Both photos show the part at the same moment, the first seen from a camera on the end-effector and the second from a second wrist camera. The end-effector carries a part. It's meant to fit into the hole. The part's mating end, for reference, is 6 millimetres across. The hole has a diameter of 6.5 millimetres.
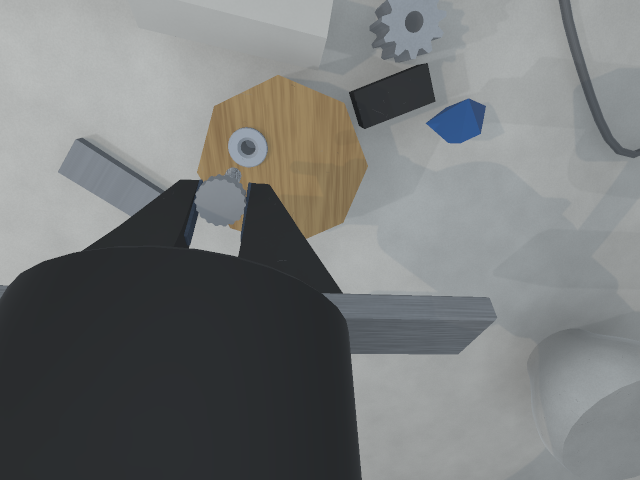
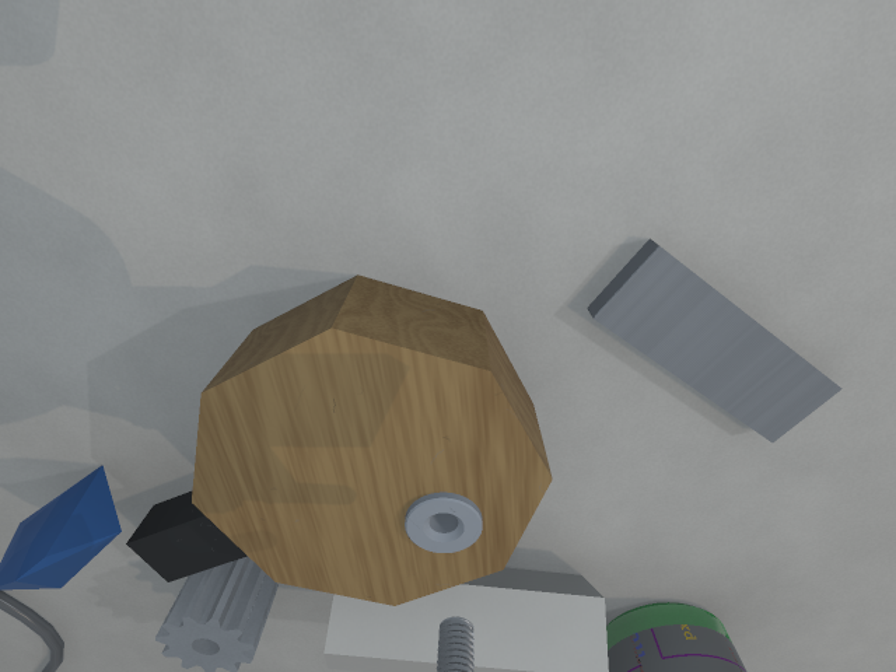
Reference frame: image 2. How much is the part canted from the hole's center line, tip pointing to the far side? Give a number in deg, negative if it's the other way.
0
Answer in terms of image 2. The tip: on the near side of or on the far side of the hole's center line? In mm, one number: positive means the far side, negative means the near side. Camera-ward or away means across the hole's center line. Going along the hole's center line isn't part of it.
-6.2
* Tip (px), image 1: [233, 174]
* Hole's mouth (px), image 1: [247, 148]
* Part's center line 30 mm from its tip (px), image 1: [223, 197]
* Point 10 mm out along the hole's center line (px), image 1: [245, 151]
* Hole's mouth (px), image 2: [443, 527]
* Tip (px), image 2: [456, 626]
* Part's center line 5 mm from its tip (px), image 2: [455, 657]
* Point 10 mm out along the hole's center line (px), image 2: [442, 567]
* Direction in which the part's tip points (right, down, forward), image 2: [0.04, -0.46, 0.89]
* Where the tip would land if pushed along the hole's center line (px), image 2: [455, 507]
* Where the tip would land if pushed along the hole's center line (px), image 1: [241, 161]
